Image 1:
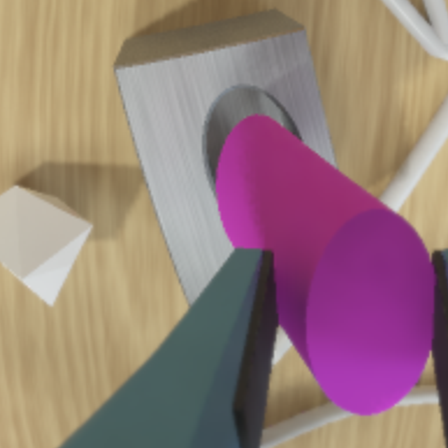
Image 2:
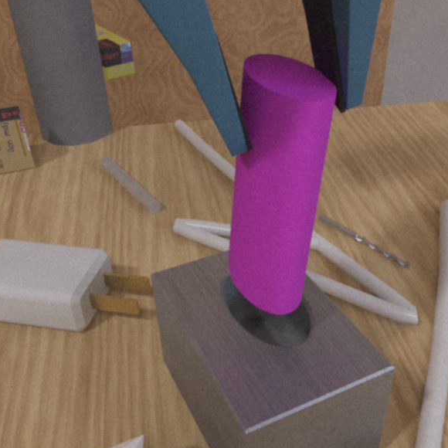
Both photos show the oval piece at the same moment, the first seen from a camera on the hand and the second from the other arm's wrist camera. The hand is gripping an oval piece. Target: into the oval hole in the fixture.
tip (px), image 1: [261, 192]
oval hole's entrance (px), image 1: [257, 165]
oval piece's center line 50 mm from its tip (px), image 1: [362, 309]
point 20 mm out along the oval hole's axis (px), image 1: [272, 200]
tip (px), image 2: [263, 274]
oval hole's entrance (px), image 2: [265, 302]
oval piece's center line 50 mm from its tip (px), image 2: [286, 92]
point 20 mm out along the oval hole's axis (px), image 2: [265, 245]
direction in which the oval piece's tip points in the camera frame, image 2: [-0.09, 0.83, 0.55]
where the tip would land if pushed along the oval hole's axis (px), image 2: [263, 306]
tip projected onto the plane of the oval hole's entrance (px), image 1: [252, 172]
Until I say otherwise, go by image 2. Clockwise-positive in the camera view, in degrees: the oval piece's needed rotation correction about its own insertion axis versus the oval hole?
-10.8°
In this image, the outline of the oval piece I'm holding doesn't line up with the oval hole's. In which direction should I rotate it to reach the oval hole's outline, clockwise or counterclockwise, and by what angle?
Counterclockwise, 10.8°.
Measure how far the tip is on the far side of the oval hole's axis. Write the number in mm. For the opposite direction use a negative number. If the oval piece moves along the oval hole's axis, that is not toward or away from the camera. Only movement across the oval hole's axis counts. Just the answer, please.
-1.9
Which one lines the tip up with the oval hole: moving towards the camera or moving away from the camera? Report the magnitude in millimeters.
away, 1.9 mm
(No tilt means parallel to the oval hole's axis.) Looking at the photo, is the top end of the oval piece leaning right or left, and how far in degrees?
Right, 5.6°
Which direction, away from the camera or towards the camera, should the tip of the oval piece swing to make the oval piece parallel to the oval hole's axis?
away
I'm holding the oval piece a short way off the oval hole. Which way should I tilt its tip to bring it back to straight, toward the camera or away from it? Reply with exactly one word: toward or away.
away
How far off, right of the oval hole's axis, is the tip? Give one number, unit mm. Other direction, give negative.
-0.4
